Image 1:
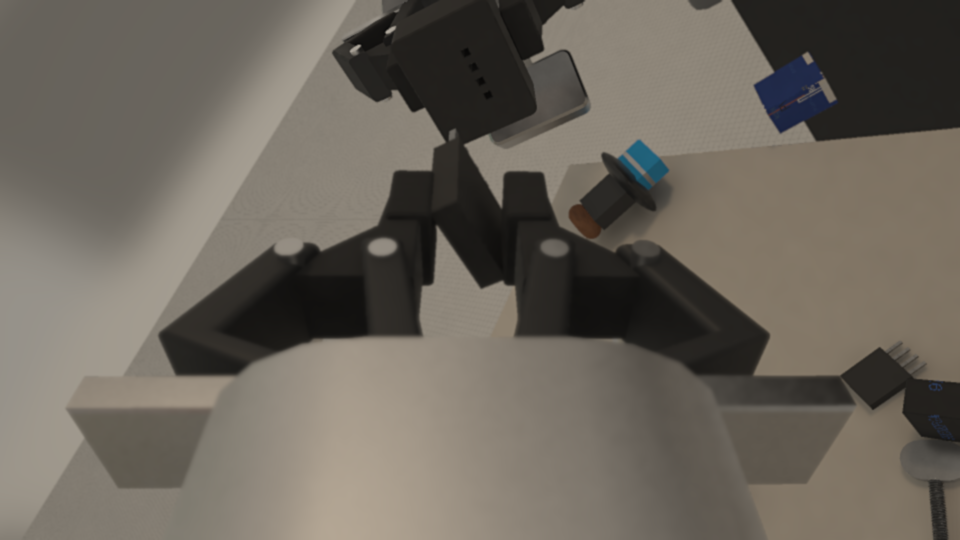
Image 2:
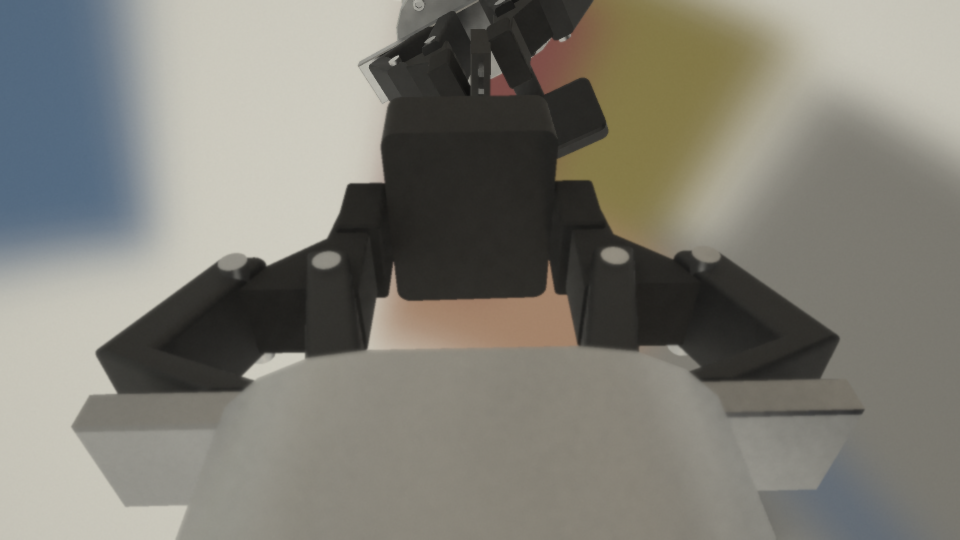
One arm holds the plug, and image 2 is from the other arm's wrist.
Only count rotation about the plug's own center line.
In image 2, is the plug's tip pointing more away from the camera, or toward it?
toward
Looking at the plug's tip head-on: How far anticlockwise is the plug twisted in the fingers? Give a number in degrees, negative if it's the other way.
-28
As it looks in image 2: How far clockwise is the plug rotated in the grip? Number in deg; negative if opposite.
28
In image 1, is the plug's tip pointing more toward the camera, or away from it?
away
